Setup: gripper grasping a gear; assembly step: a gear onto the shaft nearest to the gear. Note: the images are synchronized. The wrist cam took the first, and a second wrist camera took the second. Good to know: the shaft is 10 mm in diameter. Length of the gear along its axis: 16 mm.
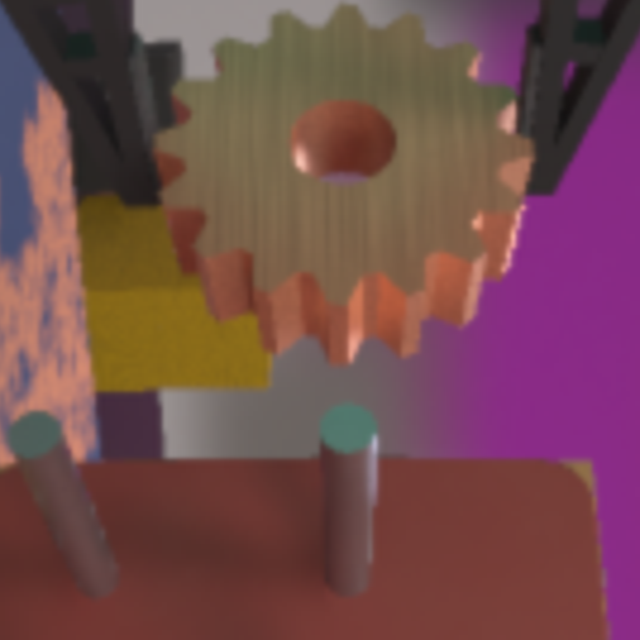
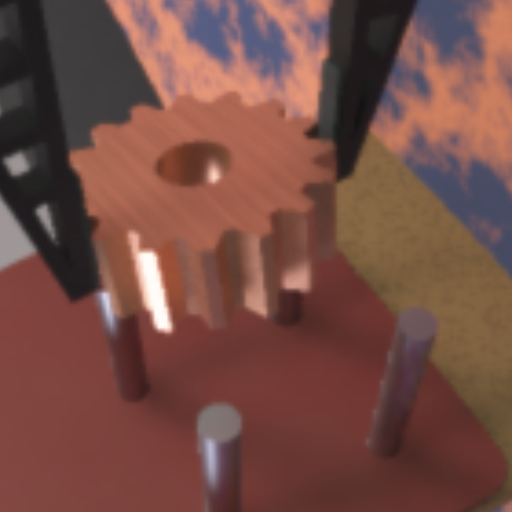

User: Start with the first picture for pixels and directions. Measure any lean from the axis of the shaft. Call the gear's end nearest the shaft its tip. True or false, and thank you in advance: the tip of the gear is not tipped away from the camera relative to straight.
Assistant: False
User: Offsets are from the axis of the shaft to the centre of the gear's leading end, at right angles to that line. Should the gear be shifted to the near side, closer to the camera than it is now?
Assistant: No
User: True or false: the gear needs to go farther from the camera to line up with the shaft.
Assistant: True
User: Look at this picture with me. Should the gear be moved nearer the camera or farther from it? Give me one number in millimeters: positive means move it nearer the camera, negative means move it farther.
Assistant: -3.0 mm
